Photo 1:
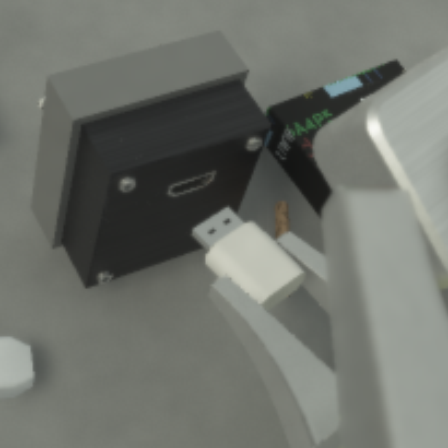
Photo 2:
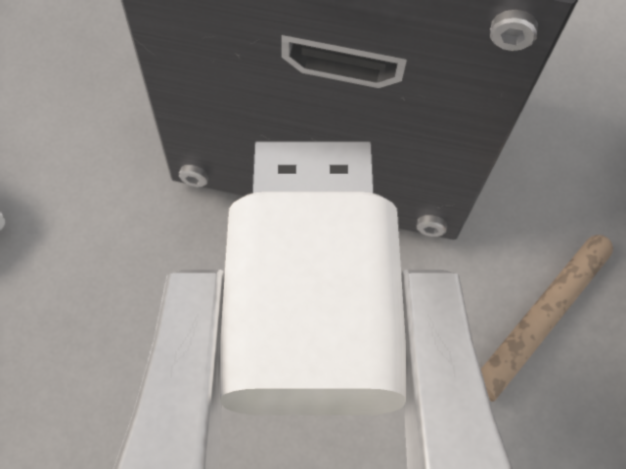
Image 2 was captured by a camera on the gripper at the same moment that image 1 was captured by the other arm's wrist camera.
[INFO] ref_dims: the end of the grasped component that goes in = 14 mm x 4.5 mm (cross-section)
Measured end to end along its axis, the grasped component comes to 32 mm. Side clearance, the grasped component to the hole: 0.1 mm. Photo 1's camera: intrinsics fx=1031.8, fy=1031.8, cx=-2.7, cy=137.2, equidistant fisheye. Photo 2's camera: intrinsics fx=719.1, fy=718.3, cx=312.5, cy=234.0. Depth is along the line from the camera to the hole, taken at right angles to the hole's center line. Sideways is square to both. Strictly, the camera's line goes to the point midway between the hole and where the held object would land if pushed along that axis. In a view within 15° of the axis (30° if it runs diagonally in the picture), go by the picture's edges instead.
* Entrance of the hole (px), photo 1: [191, 184]
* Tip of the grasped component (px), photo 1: [208, 221]
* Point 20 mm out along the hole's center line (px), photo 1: [223, 236]
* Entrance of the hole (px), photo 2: [342, 64]
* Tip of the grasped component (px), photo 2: [312, 151]
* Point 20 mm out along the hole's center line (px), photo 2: [309, 193]
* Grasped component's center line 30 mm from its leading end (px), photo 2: [312, 384]
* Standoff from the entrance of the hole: 13.4 mm
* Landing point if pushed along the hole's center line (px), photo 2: [334, 68]
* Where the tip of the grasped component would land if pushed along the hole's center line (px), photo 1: [187, 188]

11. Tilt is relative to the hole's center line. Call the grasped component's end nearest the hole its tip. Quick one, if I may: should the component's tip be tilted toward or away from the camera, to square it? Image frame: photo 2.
Toward

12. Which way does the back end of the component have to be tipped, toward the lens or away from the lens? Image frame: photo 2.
Away from the lens

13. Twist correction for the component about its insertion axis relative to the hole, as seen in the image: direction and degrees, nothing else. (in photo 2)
clockwise 2.5°

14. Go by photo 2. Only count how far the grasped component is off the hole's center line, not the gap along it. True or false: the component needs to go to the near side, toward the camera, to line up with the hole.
True

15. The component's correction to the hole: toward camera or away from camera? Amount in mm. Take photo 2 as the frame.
Toward camera, 1.2 mm.

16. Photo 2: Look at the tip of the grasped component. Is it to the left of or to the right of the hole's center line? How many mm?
Left, 0.8 mm

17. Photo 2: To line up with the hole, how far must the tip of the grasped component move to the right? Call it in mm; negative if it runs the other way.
0.8

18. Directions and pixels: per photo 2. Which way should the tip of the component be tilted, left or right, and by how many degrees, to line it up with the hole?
Right, 11.7 degrees

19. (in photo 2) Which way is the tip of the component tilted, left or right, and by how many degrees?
Left, 11.7 degrees

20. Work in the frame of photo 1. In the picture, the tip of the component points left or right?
left

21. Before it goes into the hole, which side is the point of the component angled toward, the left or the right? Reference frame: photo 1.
It's angled toward the left.
